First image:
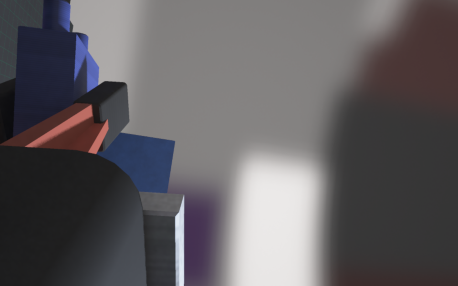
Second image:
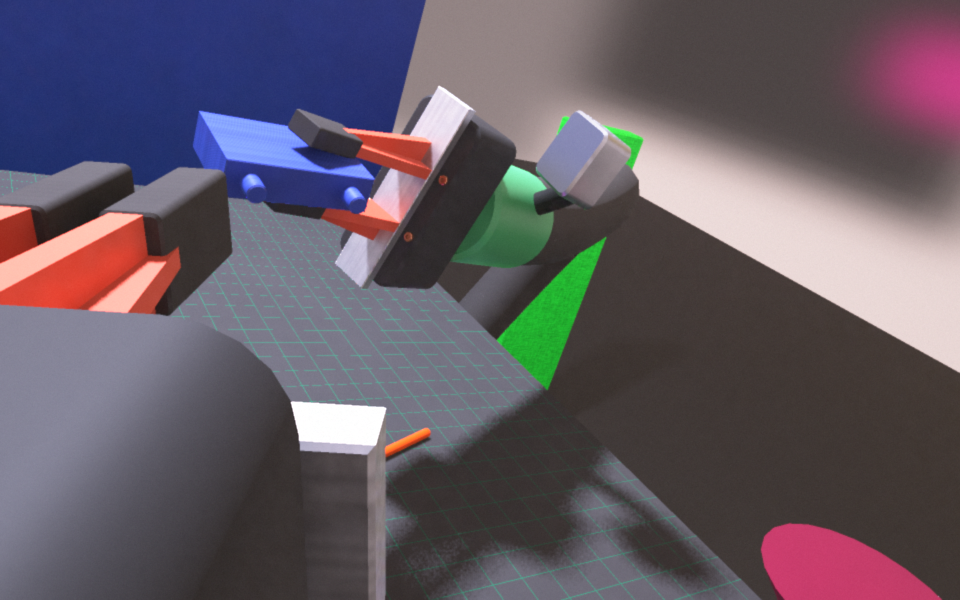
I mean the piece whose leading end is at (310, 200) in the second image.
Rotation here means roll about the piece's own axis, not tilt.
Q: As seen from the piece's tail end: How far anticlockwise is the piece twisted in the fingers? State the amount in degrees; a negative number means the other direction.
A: -14.6
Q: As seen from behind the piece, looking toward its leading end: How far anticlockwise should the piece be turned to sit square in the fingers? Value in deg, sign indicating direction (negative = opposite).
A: 14.6
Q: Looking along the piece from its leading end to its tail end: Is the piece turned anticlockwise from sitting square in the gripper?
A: yes
